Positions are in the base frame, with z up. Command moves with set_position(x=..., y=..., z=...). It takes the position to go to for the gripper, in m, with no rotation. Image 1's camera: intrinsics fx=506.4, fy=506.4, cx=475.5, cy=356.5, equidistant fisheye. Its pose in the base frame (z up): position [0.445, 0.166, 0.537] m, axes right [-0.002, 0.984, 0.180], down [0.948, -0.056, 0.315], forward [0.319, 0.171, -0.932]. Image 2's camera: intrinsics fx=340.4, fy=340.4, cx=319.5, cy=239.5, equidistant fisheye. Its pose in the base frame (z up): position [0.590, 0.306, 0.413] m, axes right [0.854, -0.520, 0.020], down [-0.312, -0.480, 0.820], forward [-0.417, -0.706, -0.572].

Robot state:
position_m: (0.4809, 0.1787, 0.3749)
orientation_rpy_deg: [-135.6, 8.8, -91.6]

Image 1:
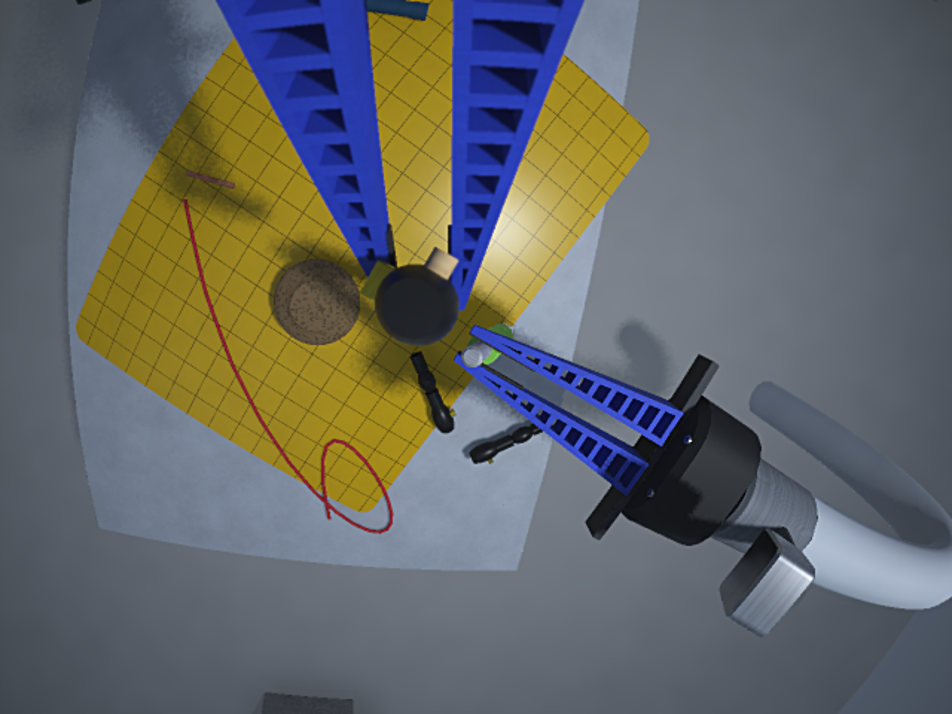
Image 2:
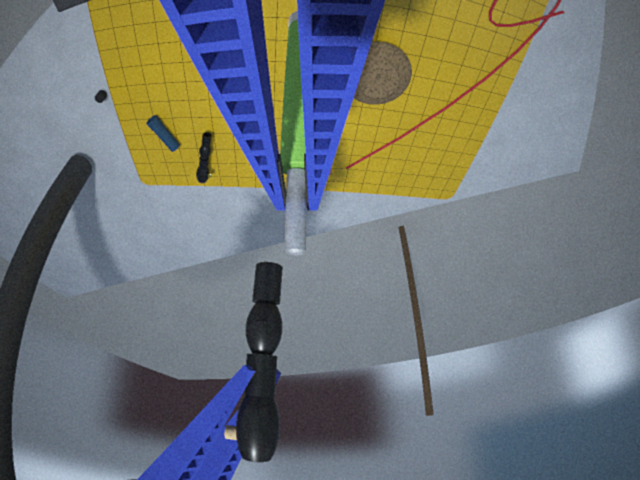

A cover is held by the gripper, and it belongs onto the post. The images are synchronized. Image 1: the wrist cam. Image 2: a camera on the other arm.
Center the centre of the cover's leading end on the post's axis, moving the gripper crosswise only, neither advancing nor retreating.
set_position(x=0.5080, y=0.1931, z=0.3860)
